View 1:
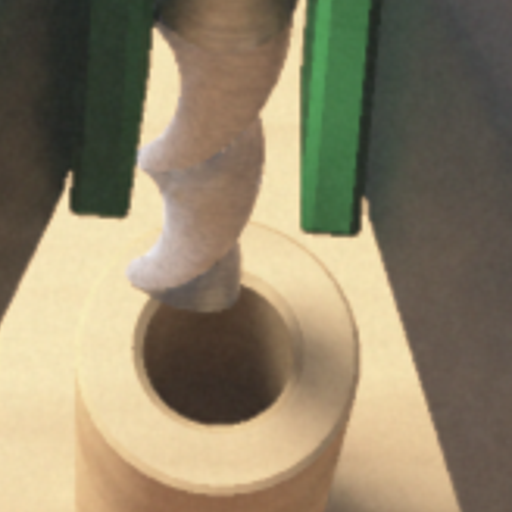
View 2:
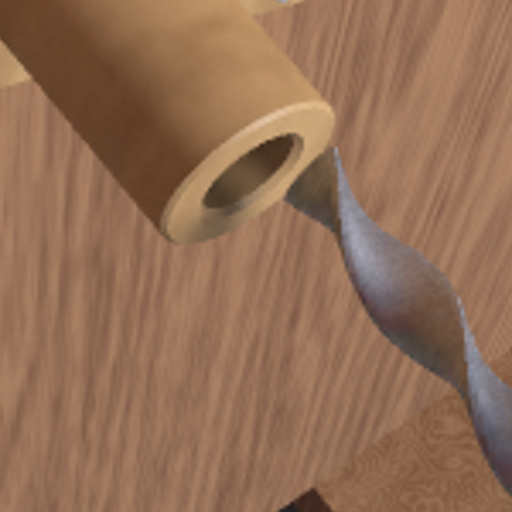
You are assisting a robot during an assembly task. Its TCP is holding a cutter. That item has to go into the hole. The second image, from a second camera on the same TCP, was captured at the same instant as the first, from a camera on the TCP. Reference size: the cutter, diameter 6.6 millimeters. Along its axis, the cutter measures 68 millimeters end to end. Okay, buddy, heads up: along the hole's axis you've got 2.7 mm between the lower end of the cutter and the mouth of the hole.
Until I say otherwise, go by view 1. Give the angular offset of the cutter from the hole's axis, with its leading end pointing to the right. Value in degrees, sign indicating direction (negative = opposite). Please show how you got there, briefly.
Leading end at x=182, y=283
30 mm back along its center line: x=214, y=60
If it were straight, that would be at x=204, y=42
The difference has a component of 12.1 px to the right
At about 21.28 px/mm, that's 12.1 / 21.28 = 0.6 mm
Its tail end leans asin(0.6 / 30) = 1° that way, so its leading end points to the left
So: -1
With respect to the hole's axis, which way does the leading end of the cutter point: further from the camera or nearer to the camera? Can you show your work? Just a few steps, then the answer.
Leading end at x=182, y=283
30 mm back along its center line: x=214, y=60
If it were straight, that would be at x=204, y=42
The difference has a component of 16.4 px nearer to the camera
At about 19.13 px/mm, that's 16.4 / 19.13 = 0.9 mm
Its tail end leans asin(0.9 / 30) = 2° that way, so its leading end points further from the camera
So: Further
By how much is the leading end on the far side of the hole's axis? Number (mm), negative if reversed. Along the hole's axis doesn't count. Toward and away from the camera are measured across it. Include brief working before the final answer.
View 1: leading end at x=182, y=283, hole at x=218, y=348
View 2: leading end at x=309, y=173, hole at x=252, y=176
Let g be the gap along the axis, d the offset away from view 1's camera, and s the offset to the right in view 1
s ≈ -2.5 mm
In view 1 it looks 3.3 mm out along the axis: 0.35 g + 0.94 d + 0.02 s = 3.3
In view 2 it looks 2.6 mm out along the axis: 0.93 g + 0.27 d + 0.24 s = 2.6
Solving: g = 2.7 mm, d = 2.6 mm
So: 2.6
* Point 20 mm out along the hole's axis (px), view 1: x=237, y=207
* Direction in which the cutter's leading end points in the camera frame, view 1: [-0.04, 0.55, 0.84]
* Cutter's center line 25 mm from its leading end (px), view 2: x=497, y=410
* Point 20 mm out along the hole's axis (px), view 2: x=408, y=360
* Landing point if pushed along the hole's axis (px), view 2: x=289, y=149
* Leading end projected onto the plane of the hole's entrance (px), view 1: x=180, y=300
